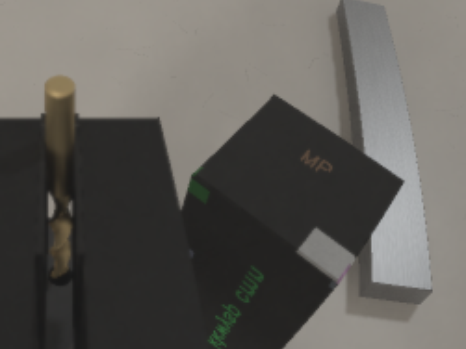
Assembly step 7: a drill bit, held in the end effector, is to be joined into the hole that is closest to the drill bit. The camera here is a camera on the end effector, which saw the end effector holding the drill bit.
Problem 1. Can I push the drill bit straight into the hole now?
Yes. It's lined up and straight, so push it straight in.
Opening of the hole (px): (60, 275)
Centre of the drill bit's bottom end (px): (59, 271)
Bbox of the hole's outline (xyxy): [47, 264, 72, 285]
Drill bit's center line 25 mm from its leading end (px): (59, 199)
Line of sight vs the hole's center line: 27°
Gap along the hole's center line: 1.4 mm
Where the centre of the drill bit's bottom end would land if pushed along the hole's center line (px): (59, 274)
